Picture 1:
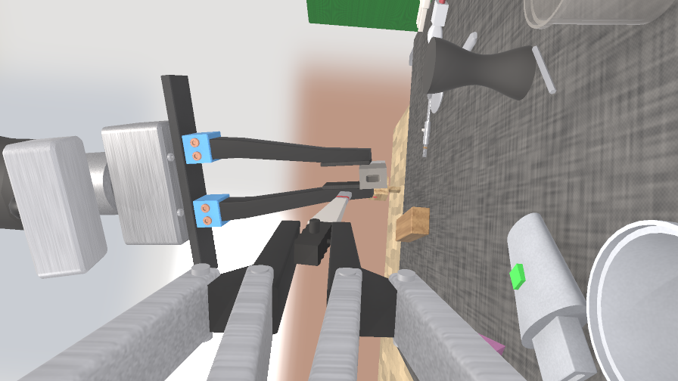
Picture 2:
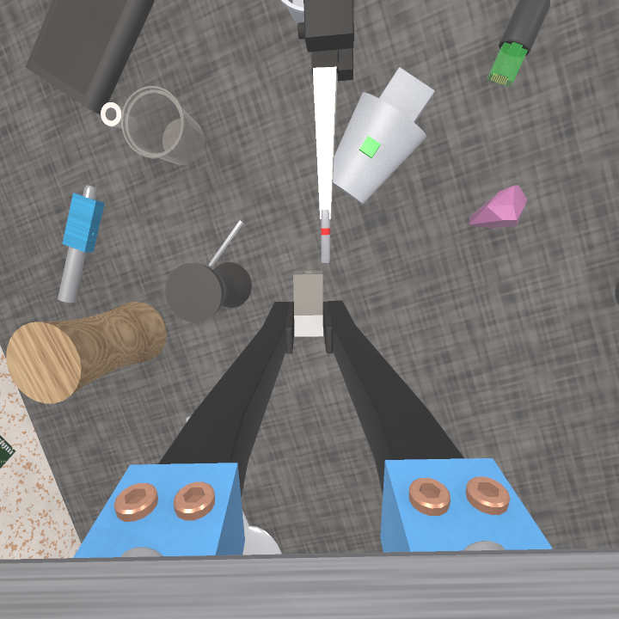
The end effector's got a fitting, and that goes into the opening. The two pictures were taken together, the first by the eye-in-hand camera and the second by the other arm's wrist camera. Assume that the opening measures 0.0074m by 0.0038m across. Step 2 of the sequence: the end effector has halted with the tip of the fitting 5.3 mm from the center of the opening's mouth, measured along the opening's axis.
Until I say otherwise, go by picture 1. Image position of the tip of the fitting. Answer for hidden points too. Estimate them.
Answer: (345, 194)
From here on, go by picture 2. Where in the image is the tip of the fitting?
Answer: (325, 261)
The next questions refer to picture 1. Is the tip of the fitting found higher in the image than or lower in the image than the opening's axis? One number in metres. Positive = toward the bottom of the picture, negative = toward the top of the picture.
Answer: 0.007
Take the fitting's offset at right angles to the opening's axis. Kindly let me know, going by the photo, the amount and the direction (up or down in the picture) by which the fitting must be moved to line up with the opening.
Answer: Up, 7 mm
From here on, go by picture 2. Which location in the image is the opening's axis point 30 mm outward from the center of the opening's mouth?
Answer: (307, 192)
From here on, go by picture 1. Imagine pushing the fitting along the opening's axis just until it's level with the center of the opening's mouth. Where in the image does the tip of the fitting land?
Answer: (346, 191)
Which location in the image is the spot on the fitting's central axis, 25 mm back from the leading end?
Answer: (336, 207)
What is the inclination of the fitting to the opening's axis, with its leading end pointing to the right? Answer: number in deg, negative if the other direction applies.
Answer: 6.6
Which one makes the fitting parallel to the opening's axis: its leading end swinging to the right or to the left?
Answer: left
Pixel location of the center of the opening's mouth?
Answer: (373, 178)
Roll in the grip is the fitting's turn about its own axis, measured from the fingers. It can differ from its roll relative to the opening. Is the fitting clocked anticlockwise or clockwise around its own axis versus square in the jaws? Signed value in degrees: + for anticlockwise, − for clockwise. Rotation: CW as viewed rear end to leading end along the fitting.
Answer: 0.1
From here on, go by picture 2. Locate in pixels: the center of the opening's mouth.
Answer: (308, 272)
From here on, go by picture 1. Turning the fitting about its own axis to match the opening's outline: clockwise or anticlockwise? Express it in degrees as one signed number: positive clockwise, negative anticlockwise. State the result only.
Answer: -4.9
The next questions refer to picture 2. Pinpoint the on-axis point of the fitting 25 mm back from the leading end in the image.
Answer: (325, 186)
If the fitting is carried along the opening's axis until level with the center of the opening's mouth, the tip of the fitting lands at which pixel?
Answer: (325, 276)
